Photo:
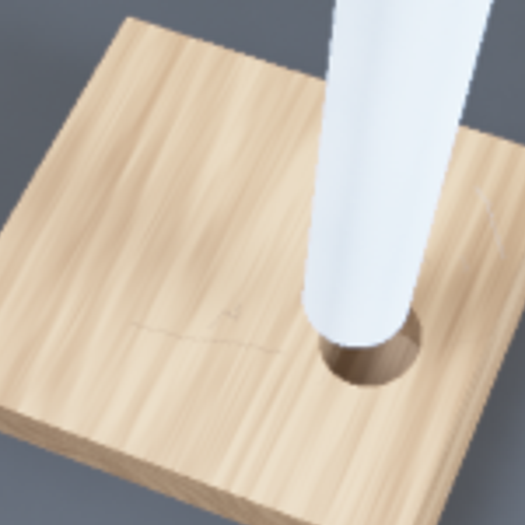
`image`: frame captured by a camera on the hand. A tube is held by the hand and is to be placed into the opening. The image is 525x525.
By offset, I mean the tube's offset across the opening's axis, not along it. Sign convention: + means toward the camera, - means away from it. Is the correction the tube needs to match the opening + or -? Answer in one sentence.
The correction is -.

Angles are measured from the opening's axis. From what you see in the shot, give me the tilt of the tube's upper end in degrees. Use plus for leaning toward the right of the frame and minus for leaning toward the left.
12°
